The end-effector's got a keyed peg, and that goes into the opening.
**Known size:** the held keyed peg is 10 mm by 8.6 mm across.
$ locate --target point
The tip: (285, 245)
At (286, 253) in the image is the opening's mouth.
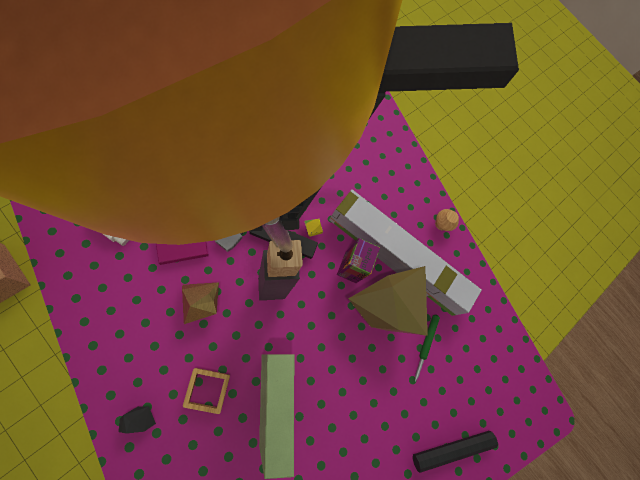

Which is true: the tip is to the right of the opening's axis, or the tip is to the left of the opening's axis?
Left

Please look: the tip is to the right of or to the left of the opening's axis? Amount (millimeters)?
2.1 mm left

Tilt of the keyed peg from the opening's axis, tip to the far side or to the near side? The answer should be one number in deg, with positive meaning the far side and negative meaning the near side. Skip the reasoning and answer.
9

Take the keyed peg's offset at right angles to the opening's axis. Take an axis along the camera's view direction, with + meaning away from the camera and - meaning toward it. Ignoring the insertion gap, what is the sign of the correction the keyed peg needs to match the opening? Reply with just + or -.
-

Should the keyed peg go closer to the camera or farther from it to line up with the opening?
Closer

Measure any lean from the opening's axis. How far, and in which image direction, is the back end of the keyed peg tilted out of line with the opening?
8° to the left

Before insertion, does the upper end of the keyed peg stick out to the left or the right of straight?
left

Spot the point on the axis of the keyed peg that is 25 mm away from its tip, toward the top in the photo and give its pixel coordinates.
(281, 237)

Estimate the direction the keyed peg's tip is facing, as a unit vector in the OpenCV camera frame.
[0.00, 0.18, 0.98]

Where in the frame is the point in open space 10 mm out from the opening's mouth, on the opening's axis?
(287, 249)

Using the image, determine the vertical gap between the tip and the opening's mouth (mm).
10.1

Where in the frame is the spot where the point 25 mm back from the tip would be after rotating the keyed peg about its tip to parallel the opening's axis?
(290, 233)

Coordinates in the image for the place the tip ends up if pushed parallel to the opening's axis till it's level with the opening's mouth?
(284, 249)
